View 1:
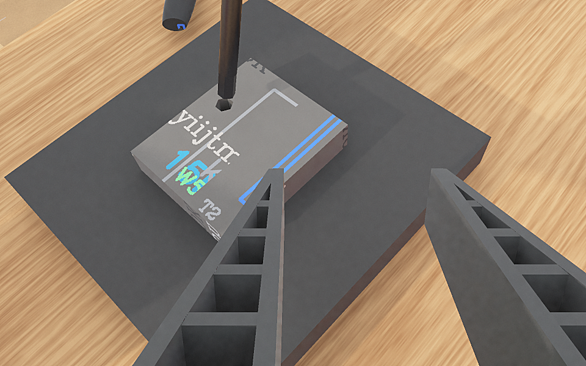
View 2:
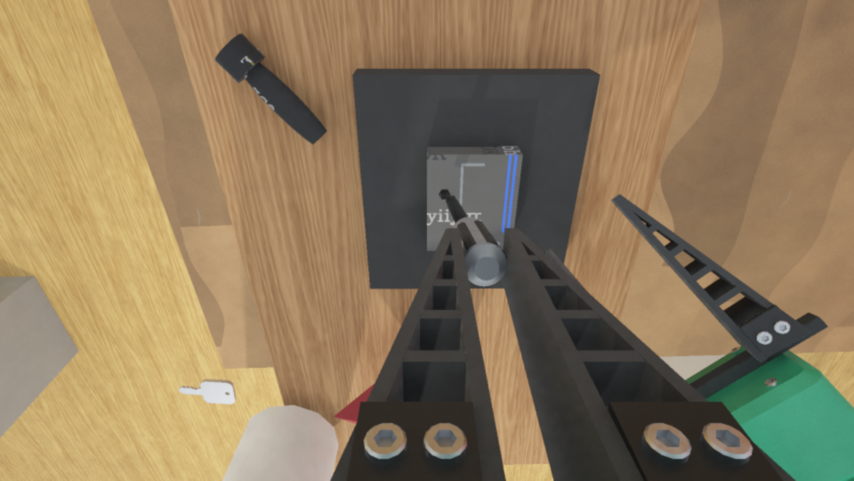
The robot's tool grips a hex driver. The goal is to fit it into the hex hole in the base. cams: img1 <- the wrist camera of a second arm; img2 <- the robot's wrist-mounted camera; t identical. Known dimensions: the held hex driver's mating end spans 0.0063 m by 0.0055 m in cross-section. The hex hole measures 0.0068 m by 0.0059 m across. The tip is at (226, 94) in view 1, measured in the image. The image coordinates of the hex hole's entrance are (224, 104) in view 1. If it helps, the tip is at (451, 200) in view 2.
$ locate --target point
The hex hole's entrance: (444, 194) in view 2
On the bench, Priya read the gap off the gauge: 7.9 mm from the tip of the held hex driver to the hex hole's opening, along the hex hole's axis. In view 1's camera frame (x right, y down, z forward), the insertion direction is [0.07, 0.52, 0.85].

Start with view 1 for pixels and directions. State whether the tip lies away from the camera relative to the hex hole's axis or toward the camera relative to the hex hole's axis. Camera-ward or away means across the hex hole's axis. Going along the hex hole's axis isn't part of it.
toward

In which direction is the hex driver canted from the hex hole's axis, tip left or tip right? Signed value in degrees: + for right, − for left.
-14

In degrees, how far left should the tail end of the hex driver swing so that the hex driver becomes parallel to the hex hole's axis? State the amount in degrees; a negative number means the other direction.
14

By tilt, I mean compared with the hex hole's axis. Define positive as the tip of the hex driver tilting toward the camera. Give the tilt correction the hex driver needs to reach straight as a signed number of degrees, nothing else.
-6

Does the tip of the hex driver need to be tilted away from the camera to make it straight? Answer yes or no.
yes

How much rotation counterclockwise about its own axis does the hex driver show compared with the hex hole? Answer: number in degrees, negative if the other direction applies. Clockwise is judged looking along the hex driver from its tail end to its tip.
0
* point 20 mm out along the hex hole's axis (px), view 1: (213, 65)
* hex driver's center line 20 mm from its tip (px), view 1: (229, 46)
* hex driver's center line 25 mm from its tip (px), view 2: (456, 210)
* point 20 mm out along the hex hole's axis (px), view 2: (446, 211)
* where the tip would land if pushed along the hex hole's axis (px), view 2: (450, 194)
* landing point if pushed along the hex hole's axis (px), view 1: (230, 108)

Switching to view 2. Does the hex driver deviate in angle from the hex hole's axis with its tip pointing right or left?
left

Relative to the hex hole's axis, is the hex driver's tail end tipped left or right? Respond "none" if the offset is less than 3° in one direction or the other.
right
